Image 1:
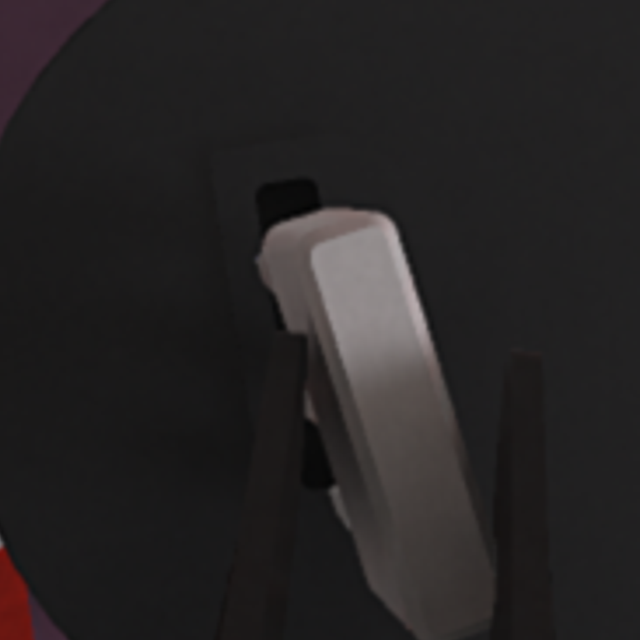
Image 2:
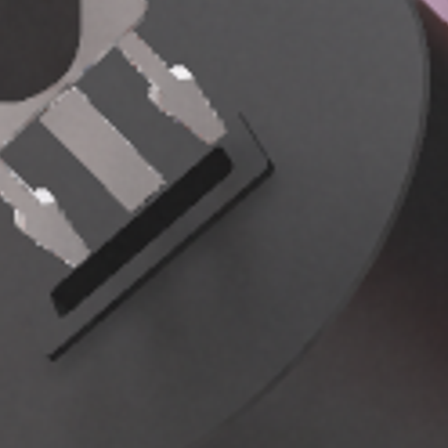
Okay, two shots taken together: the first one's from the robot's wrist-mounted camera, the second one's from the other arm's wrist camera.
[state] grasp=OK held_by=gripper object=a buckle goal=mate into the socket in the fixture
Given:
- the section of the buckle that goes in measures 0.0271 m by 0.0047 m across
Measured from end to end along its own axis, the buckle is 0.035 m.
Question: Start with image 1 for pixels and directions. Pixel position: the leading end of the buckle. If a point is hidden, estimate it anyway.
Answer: (321, 378)
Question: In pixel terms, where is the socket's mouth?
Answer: (309, 332)
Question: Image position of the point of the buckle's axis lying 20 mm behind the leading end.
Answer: (364, 404)
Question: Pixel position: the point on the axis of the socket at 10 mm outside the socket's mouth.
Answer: (310, 336)
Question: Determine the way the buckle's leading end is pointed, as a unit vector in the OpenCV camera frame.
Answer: [-0.13, 0.04, 0.99]
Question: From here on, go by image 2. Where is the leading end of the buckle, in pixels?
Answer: (144, 192)
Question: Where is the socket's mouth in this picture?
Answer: (139, 232)
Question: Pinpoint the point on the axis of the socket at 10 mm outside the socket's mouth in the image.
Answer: (83, 186)
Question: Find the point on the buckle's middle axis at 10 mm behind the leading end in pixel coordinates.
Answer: (89, 136)
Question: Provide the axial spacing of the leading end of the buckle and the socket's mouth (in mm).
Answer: 3.5
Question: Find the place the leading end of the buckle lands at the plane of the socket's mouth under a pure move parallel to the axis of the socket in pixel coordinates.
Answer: (163, 208)
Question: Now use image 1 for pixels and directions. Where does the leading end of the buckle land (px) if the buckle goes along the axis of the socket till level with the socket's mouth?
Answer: (320, 375)
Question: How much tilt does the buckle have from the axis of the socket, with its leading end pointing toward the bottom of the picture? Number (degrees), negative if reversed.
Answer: -2.6
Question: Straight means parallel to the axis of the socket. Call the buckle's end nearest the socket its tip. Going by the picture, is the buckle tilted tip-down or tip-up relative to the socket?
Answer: tip-up
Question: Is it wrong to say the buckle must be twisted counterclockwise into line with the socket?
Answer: Yes
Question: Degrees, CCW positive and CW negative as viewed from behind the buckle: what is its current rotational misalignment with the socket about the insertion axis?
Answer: 8.9°
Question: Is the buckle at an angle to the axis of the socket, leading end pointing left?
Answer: yes
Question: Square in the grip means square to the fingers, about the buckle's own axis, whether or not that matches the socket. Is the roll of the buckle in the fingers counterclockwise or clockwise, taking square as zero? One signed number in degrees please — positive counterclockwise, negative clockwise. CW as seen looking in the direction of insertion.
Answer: +22.3
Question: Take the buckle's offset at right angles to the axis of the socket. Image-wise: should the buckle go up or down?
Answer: Up
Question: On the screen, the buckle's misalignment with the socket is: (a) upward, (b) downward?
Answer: (b) downward
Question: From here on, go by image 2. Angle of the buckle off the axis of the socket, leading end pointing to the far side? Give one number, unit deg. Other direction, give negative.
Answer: -6.9
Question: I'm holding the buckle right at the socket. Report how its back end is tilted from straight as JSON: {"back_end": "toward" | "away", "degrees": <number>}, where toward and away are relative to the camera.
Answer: {"back_end": "away", "degrees": 6.9}
